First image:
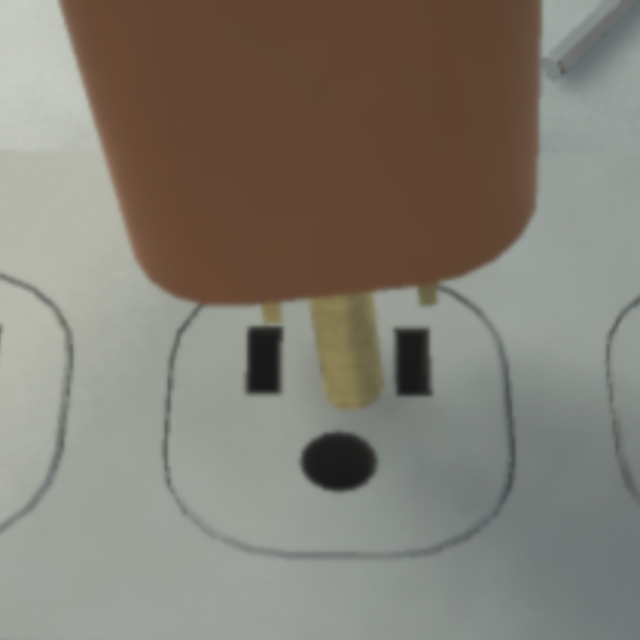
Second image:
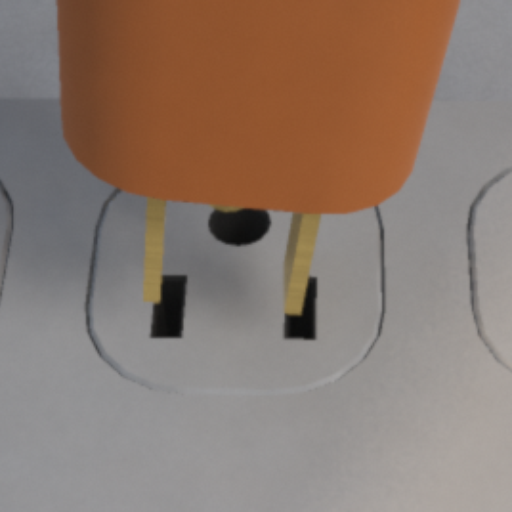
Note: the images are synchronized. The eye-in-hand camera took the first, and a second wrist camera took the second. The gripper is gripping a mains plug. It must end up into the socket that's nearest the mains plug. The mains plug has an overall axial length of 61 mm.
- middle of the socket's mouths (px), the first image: (338, 406)
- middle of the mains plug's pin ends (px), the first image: (351, 335)
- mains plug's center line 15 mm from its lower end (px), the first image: (332, 187)
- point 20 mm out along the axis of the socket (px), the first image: (349, 216)
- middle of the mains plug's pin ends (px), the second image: (224, 242)
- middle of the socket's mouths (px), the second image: (236, 266)
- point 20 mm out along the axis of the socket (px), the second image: (226, 100)
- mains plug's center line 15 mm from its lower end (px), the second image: (239, 113)
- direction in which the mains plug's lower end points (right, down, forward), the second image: [-0.13, 0.48, 0.87]
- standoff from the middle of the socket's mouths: 6 mm
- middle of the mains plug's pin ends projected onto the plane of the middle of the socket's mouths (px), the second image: (227, 285)
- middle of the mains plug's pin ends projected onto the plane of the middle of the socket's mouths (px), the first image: (348, 385)
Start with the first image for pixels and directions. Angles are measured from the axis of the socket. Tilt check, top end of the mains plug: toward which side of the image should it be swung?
Right
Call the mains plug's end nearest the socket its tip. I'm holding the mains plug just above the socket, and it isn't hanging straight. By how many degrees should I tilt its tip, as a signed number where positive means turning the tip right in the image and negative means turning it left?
-8°
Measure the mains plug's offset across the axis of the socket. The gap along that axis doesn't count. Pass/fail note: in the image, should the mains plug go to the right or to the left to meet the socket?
To the left
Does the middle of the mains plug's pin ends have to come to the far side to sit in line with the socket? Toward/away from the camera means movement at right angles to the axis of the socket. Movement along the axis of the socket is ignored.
no
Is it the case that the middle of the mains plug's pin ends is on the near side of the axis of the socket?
no
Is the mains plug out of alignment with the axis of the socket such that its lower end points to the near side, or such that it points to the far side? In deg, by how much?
1° to the far side
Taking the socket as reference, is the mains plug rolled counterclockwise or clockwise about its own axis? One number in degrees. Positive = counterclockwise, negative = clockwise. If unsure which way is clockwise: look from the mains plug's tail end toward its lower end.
1
